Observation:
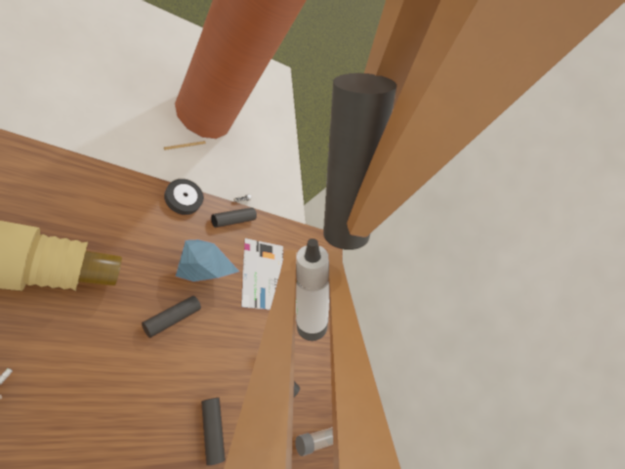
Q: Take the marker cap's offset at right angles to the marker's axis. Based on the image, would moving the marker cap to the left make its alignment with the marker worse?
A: No
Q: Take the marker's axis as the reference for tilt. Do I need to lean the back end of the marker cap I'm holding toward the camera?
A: Yes.
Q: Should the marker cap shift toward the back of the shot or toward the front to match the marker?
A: Toward the front
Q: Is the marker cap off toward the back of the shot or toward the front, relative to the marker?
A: Toward the back
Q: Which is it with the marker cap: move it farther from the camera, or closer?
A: Move it closer to the camera, 4 mm.
